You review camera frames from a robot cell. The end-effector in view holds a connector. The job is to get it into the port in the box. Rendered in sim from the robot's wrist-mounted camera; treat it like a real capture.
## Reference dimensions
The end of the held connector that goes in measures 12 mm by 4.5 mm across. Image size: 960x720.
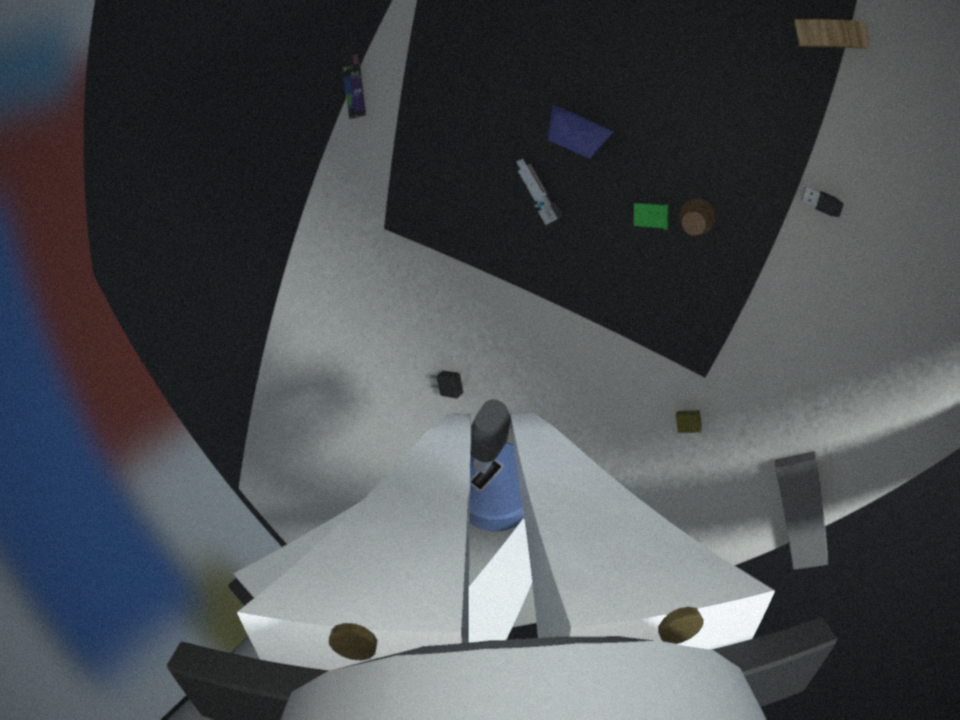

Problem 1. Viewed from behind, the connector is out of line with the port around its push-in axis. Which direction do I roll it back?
Clockwise
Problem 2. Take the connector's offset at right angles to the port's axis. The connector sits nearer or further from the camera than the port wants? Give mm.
Further, 2.7 mm.
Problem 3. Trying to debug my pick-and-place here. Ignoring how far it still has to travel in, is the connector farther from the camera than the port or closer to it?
Farther
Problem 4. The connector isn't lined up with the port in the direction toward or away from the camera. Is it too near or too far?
Too far
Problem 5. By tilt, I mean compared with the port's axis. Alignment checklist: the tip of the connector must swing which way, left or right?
right
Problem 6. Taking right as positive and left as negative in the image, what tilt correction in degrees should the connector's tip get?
2.5°
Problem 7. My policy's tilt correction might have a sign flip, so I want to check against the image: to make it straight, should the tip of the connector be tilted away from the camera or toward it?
The tip should be tilted toward the camera.
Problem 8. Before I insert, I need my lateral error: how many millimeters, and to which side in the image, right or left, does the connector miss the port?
0.7 mm, right
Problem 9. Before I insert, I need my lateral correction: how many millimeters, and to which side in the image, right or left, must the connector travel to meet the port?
0.7 mm, left
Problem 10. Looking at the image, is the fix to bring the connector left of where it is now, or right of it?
The fix is to bring it left.
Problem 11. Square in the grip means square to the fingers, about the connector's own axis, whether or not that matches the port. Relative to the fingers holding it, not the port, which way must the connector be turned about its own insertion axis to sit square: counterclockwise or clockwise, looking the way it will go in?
Counterclockwise
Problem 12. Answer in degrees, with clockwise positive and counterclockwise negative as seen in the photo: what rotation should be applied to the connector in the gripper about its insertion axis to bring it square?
-31.4°
